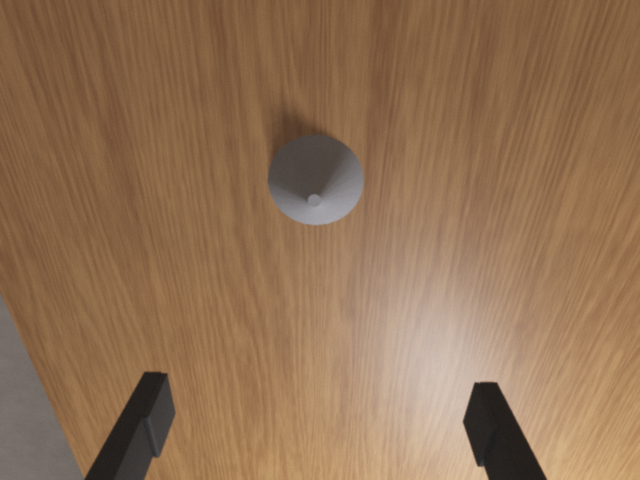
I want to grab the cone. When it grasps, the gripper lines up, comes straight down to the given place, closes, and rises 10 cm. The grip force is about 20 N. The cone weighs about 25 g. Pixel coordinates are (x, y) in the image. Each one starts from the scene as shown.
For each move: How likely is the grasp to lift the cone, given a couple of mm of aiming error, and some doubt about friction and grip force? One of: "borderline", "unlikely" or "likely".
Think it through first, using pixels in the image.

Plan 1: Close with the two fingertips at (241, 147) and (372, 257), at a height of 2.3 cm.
Way in: clear.
The fingers overlap it by 0.4 cm from their tips.
They meet a corner or a slope.
That's too steep for friction to hold.
Answer: unlikely

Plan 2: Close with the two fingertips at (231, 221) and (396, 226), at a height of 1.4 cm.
Way in: clear.
The fingers overlap it by 0.5 cm from their tips.
They meet a corner or a slope.
That's too steep for friction to hold.
Answer: unlikely
